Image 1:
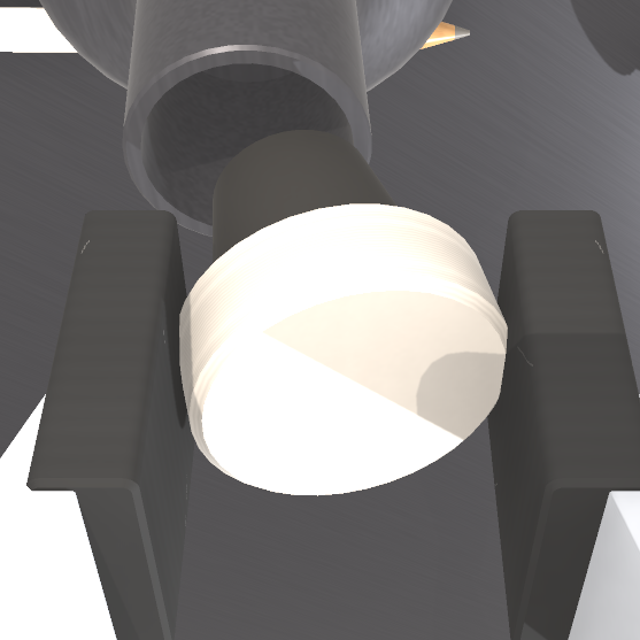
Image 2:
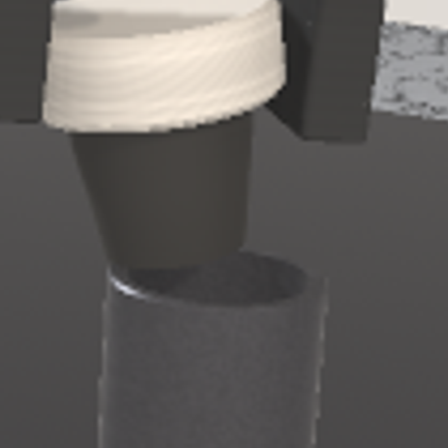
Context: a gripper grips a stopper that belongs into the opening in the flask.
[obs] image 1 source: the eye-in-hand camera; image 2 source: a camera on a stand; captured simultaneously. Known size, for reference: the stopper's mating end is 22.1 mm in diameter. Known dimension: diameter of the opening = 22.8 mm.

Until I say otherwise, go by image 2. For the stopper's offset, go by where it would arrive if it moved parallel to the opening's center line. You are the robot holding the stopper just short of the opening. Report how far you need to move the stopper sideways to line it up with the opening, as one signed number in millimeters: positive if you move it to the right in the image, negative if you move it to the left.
+5.4 mm

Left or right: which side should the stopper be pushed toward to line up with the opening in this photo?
right

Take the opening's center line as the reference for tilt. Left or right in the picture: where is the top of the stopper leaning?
Left

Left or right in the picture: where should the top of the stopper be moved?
Right

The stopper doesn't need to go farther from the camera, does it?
No, it doesn't.

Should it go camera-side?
Yes.

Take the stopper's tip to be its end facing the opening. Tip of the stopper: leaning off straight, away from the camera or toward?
Away
